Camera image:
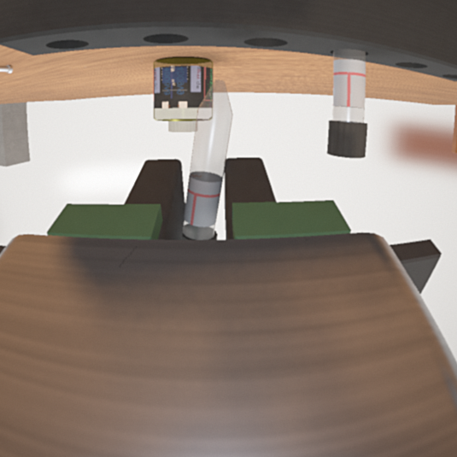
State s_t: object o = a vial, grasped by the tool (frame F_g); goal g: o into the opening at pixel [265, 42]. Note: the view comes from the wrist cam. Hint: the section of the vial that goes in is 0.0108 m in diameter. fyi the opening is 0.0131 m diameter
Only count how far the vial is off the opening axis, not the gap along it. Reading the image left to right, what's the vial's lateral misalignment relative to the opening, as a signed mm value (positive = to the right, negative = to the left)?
-14 mm
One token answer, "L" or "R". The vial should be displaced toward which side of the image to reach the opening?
R
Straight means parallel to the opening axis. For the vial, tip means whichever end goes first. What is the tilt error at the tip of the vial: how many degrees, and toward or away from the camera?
3.2° toward the camera
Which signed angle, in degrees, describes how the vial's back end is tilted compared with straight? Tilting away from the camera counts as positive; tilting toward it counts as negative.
+3.2°
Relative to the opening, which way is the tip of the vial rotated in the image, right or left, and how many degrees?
Right, 8.1 degrees
